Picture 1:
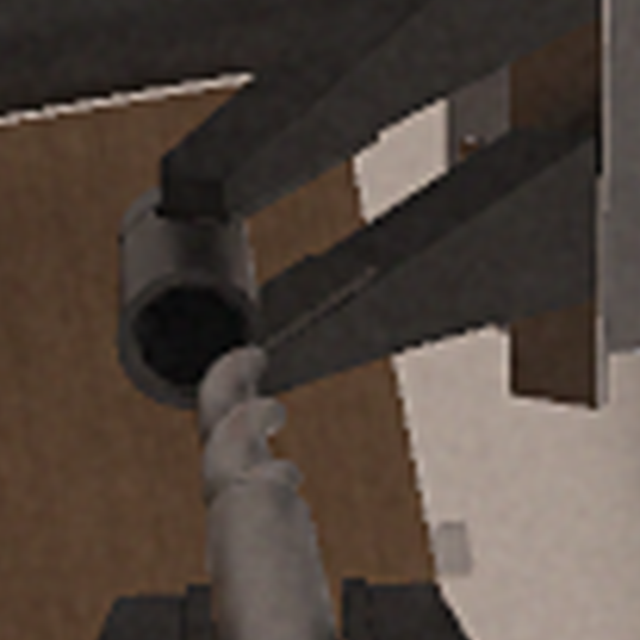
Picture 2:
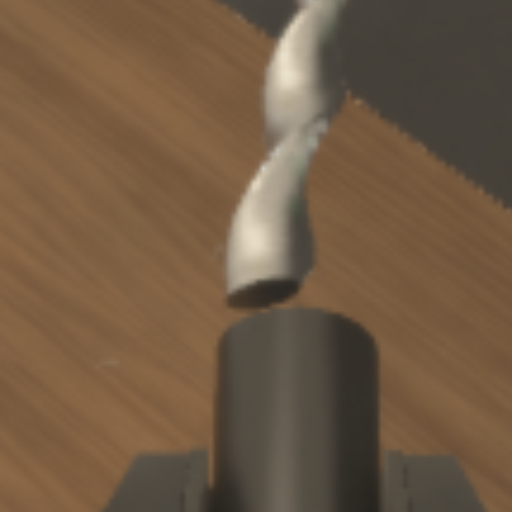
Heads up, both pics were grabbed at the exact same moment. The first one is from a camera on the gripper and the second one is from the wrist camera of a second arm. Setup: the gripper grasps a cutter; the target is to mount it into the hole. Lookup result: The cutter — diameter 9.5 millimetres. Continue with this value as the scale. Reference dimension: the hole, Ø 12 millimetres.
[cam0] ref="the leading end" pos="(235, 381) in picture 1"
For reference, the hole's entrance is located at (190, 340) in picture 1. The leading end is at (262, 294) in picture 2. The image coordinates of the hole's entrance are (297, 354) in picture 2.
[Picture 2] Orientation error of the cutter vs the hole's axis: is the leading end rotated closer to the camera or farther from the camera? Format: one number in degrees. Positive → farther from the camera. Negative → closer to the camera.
0

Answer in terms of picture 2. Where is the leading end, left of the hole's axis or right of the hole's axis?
left

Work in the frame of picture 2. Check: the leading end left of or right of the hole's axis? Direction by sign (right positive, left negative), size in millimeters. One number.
-3.7

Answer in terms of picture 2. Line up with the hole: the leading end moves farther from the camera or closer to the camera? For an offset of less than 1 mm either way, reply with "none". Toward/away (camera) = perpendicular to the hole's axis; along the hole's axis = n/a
farther

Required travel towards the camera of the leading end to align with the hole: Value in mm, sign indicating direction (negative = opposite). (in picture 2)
-4.7
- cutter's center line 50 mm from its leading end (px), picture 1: (255, 511)
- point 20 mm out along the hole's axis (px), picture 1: (196, 407)
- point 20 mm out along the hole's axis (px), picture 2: (299, 205)
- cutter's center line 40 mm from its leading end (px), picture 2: (319, 27)
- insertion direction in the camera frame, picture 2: [0.01, 0.88, -0.48]
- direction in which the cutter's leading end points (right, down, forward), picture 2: [-0.13, 0.87, -0.48]
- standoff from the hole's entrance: 4.2 mm
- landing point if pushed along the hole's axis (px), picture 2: (261, 327)
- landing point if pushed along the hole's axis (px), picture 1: (234, 367)

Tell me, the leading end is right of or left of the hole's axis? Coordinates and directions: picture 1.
right

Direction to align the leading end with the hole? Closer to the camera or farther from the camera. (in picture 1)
closer

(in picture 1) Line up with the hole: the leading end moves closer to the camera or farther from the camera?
closer
